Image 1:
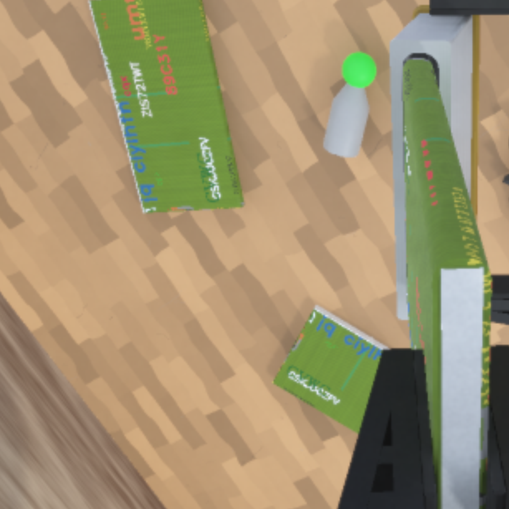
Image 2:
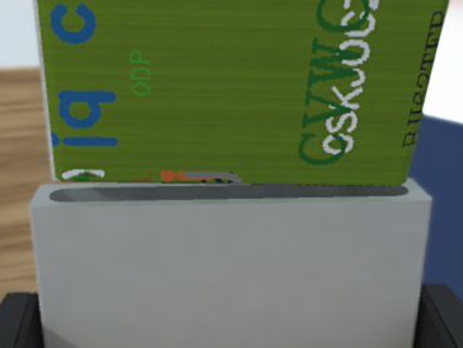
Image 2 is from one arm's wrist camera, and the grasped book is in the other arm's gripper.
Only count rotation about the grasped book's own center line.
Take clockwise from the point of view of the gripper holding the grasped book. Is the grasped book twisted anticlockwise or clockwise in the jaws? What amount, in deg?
0°
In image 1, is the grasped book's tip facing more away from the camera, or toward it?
away
